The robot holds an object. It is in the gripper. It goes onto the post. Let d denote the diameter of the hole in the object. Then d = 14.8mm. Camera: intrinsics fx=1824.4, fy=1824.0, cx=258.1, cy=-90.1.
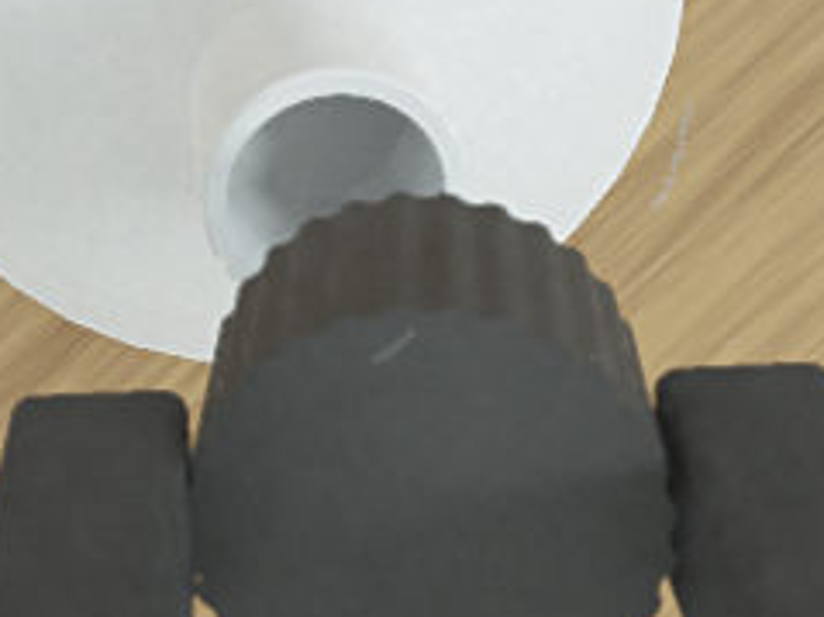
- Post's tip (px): [336, 198]
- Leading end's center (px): [425, 390]
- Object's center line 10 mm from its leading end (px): [426, 511]
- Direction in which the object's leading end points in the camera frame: [0.08, -0.25, 0.96]
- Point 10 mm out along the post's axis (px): [361, 285]
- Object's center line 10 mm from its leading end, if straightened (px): [464, 513]
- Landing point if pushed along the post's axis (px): [386, 271]

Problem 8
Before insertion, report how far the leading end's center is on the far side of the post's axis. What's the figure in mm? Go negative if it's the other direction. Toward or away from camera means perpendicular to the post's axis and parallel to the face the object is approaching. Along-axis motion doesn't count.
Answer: 4.9

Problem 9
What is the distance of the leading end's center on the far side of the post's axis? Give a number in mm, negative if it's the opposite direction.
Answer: 4.9

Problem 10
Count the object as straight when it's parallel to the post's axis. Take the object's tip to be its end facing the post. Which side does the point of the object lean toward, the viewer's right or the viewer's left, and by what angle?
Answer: The viewer's right, 9°

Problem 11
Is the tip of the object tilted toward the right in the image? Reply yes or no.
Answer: yes

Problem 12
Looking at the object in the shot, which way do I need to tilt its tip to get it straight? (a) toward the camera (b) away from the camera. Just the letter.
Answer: a

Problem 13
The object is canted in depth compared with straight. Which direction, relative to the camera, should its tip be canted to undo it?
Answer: Toward the camera
